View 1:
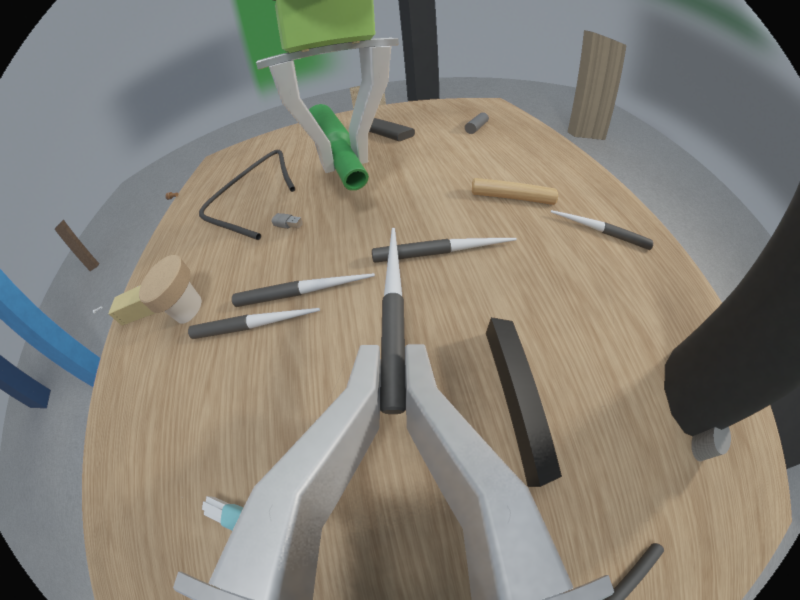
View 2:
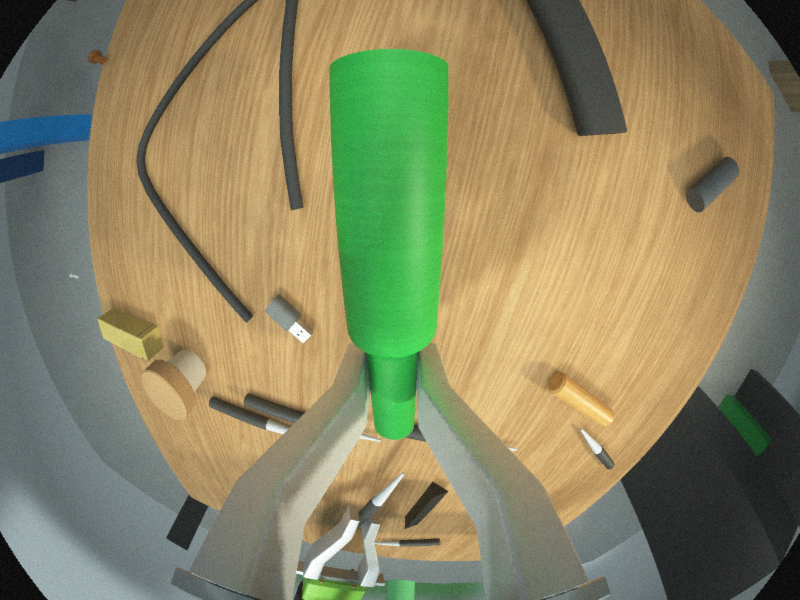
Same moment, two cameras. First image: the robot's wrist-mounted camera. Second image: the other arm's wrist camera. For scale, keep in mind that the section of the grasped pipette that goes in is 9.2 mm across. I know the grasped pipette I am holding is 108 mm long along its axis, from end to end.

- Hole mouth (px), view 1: [356, 179]
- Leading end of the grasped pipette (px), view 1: [393, 228]
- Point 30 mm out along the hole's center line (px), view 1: [369, 202]
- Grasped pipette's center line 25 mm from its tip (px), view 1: [393, 258]
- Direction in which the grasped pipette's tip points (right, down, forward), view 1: [-0.01, -0.82, 0.57]
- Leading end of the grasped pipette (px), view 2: [403, 473]
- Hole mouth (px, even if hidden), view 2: [394, 423]
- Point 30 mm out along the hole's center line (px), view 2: [395, 451]
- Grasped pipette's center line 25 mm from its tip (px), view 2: [389, 488]
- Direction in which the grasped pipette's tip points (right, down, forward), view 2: [0.38, -0.83, -0.41]
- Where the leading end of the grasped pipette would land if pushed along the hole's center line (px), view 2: [404, 424]
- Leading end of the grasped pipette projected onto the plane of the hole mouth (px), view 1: [362, 178]
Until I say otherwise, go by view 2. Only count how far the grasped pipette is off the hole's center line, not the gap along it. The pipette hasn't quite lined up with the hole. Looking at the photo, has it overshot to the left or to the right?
It has overshot to the right.
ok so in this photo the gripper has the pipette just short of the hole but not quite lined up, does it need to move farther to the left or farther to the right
farther to the left
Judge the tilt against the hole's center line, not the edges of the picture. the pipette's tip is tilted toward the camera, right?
no
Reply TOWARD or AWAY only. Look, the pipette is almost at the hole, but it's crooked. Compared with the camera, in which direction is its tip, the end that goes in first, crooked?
AWAY
